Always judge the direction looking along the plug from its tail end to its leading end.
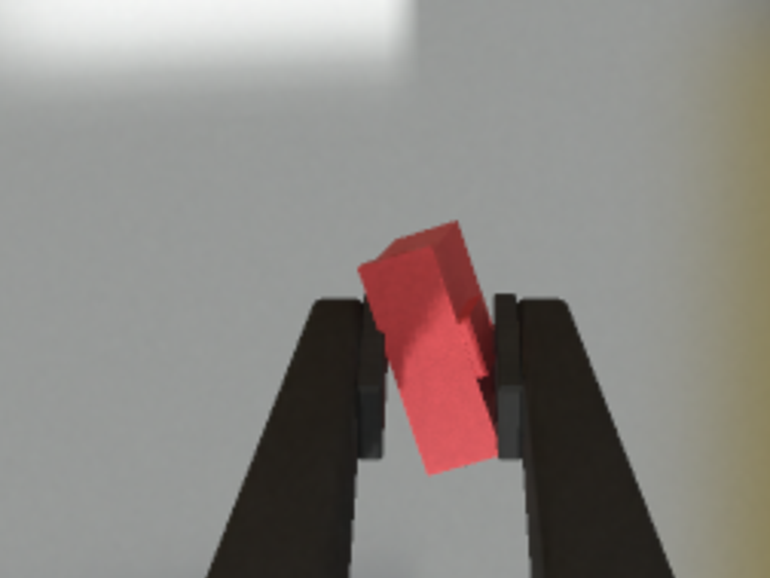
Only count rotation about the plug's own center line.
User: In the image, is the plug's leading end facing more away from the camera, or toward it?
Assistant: Away
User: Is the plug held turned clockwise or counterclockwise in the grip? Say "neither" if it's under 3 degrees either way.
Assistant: Counterclockwise
